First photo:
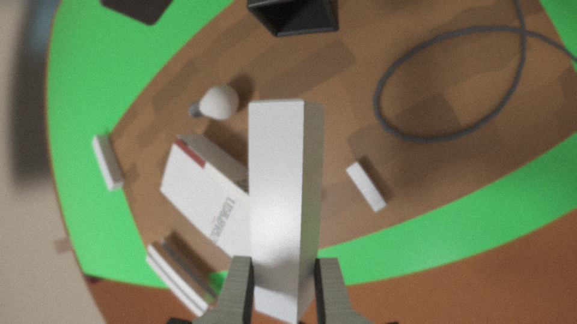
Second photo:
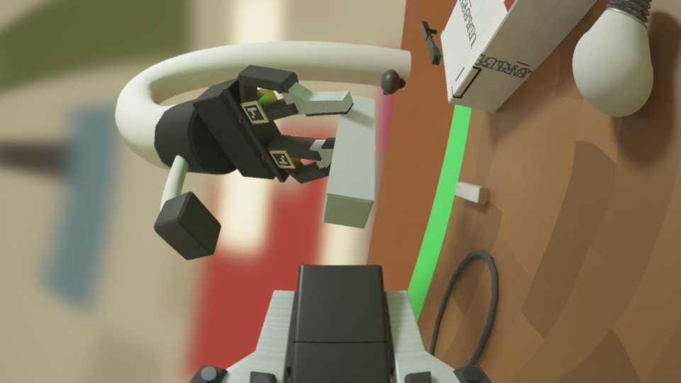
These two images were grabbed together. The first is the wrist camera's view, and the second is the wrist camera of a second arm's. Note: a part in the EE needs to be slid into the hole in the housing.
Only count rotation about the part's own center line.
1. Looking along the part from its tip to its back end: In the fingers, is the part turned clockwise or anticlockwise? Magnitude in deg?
Clockwise, 26.9°
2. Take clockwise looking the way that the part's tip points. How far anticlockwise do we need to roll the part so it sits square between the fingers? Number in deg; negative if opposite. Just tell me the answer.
-26.9
